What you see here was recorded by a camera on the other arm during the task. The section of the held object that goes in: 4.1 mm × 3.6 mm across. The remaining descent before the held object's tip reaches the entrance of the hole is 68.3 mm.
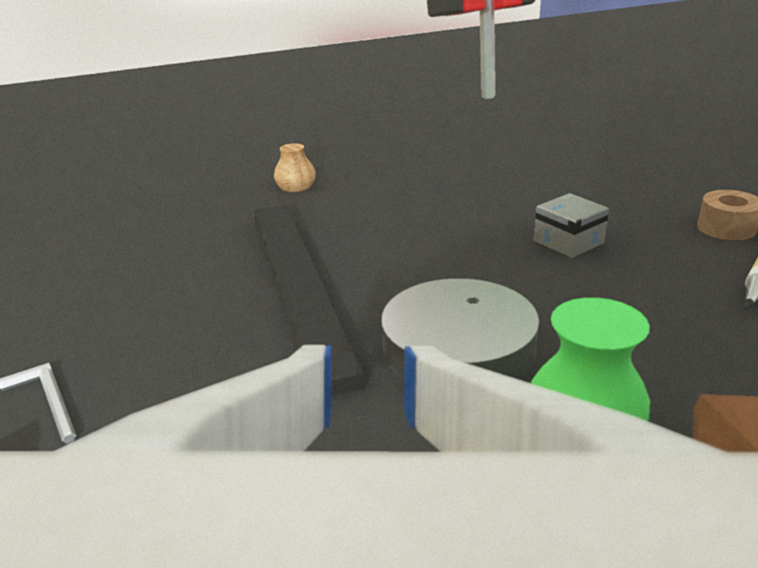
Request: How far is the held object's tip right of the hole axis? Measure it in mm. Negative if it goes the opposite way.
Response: +2.6
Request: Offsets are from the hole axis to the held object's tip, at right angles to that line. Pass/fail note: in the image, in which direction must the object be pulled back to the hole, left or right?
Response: Left
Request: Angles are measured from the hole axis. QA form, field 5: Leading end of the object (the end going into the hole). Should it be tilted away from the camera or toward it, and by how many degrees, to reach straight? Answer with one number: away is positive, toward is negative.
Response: -8°
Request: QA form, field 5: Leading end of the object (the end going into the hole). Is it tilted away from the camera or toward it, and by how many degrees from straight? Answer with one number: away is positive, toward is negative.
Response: 8°
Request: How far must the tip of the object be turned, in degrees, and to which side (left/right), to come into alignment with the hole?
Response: 3 degrees, left
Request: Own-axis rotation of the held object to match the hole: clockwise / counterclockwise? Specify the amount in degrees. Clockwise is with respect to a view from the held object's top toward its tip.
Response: Hard to tell from this view: somewhere between 23° clockwise and 11° counterclockwise. I'd look again from closer, or from another side.
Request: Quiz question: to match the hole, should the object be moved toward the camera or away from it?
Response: Toward it
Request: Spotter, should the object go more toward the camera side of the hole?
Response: Yes
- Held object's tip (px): (488, 96)
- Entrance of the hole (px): (472, 300)
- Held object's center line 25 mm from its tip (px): (486, 9)
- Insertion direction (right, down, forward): [0.05, 0.83, 0.55]
